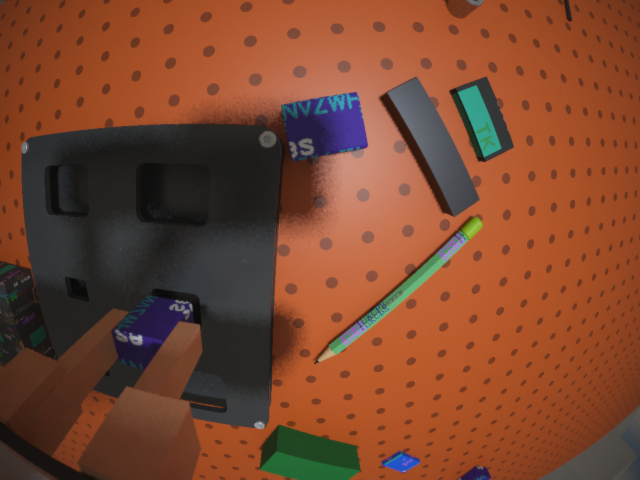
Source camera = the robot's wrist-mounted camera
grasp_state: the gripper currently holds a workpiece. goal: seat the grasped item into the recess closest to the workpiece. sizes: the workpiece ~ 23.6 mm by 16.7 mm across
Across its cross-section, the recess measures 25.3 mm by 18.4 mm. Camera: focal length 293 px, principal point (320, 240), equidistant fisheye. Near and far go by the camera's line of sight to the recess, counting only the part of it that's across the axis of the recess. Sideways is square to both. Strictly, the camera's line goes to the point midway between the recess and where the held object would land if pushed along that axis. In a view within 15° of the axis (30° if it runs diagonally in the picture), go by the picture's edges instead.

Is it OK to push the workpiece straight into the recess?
Yes. It's lined up and straight, so guide it straight in.
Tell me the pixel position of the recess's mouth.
(175, 308)
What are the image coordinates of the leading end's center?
(170, 314)
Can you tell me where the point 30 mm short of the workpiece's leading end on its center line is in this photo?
(140, 352)
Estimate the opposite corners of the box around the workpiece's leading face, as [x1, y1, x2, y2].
[147, 295, 194, 332]
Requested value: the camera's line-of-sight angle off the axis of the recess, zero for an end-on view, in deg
38 deg
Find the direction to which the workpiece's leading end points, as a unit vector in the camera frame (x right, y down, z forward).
[-0.04, -0.26, 0.96]
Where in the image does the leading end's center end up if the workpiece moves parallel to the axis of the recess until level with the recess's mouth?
(175, 308)
